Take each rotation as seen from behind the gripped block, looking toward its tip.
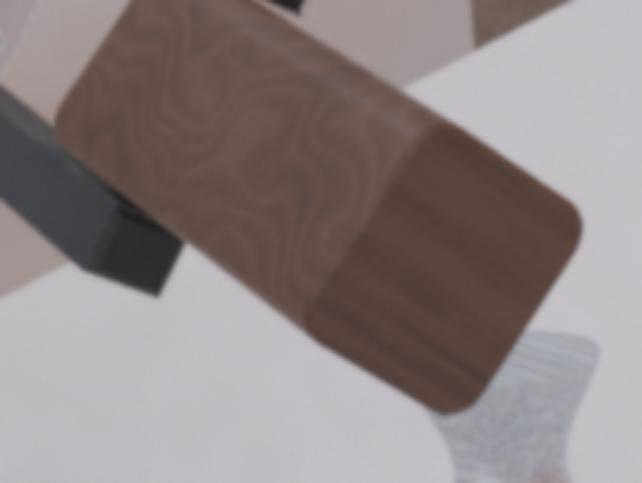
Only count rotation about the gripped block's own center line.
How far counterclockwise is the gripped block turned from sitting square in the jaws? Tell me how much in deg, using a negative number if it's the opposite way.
8.7
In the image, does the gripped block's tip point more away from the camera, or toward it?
Toward
